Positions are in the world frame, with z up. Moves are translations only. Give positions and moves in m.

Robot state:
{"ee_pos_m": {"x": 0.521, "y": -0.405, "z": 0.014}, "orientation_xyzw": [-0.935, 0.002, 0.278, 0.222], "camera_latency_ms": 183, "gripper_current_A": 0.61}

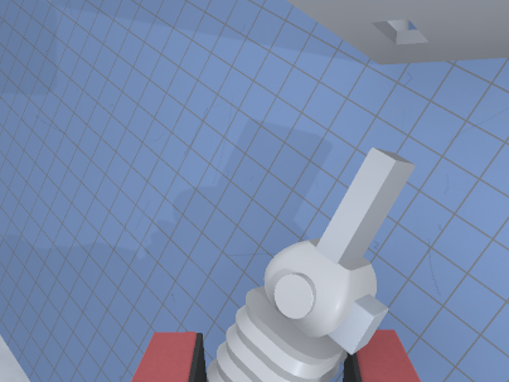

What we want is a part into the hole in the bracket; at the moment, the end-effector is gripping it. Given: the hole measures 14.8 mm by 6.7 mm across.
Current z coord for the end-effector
0.014

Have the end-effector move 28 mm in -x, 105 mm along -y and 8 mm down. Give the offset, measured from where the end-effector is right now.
{"x": -0.028, "y": -0.105, "z": -0.008}
